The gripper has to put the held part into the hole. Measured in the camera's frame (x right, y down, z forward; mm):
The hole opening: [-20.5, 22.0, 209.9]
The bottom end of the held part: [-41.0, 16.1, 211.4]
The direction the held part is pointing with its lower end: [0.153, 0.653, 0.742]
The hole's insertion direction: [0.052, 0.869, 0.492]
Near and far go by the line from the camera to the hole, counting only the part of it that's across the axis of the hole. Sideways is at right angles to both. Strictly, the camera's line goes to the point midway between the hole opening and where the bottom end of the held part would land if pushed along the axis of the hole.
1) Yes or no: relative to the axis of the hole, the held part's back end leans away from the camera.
no
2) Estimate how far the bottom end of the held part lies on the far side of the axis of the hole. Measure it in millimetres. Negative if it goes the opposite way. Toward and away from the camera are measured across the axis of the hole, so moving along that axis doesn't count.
8
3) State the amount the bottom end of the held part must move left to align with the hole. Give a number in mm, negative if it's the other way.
-19
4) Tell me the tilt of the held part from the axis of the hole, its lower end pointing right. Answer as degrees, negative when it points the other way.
10
